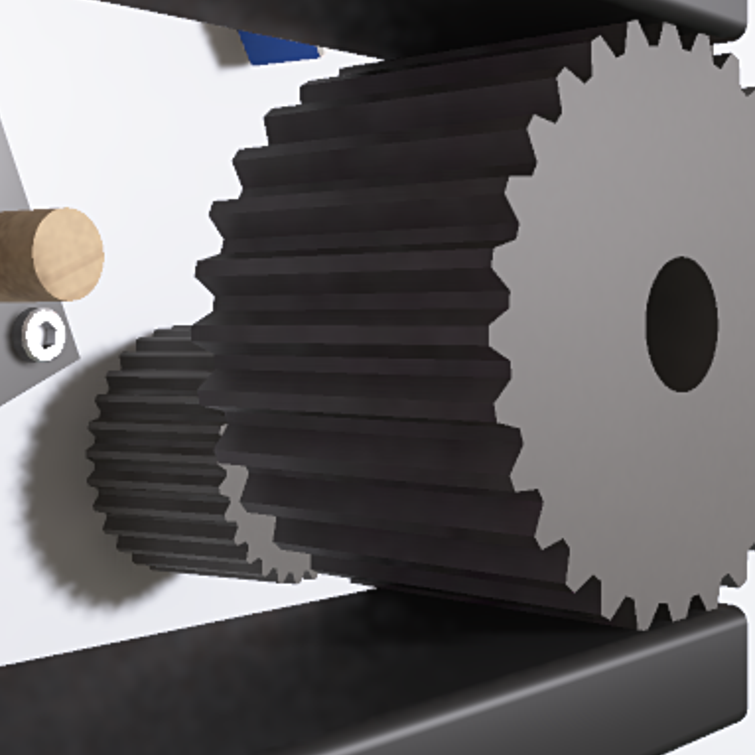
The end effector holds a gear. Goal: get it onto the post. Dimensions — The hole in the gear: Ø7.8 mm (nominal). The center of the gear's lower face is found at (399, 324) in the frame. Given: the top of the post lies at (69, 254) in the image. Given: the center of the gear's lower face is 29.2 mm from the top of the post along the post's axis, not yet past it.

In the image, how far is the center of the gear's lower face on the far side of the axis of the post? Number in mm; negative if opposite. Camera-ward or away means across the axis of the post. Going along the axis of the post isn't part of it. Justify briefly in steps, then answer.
Leading end at (399, 324), post at (69, 254)
Gap along the axis ≈ 29.2 mm
Pushed straight on, it lands at (81, 327)
Its miss has a component of 9.1 px away from the camera
Scale that way ≈ 9.93 px/mm
Offset = 9.1 / 9.93 = 0.9 mm
Answer: 0.9
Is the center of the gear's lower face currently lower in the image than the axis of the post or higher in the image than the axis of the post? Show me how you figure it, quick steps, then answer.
Leading end at (399, 324), post at (69, 254)
Gap along the axis ≈ 29.2 mm
Pushed straight on, it lands at (81, 327)
Its miss has a component of 73.0 px down in the image
Scale that way ≈ 13.12 px/mm
Offset = 73.0 / 13.12 = 5.6 mm
Answer: lower
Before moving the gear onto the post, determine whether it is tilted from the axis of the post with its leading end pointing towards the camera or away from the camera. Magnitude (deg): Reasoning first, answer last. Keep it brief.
If it were straight, the gear would be seen about 56° from end-on
It's seen about 46° from end-on
Its rear end leans 56 - 46 = 10° towards the camera, so its leading end points away from the camera
Answer: away, 10 degrees
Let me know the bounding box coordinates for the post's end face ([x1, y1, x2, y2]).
[32, 207, 104, 301]
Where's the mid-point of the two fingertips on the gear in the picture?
(598, 323)
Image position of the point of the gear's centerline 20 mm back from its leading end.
(650, 324)
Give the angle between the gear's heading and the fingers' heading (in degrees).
90 degrees
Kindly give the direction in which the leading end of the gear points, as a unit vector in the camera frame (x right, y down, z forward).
[-0.78, 0.00, 0.62]
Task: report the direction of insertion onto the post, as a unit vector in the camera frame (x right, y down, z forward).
[-0.88, 0.01, 0.48]
